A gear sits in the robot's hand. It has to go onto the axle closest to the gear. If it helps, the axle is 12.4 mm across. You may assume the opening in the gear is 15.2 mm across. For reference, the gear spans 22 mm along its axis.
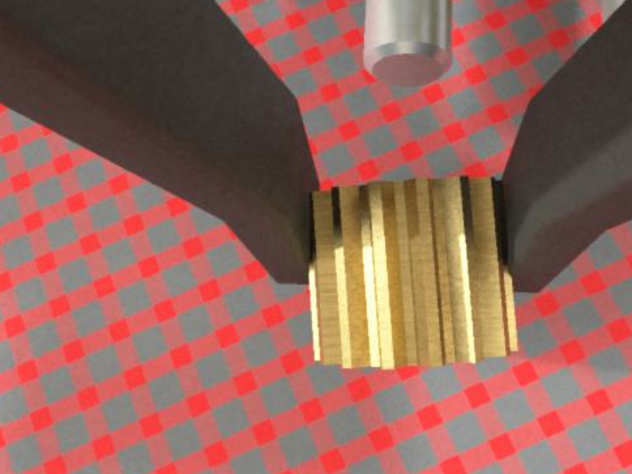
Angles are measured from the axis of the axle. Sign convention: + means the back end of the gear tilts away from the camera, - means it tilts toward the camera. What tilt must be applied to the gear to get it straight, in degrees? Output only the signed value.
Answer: -12.6
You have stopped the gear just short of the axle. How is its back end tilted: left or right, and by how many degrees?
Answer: Right, 5.8°
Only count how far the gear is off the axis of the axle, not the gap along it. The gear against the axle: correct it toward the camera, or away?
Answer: toward the camera
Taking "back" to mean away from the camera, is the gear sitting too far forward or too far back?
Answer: too far back
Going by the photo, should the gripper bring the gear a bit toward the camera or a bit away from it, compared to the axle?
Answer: A bit toward the camera, 3 mm.
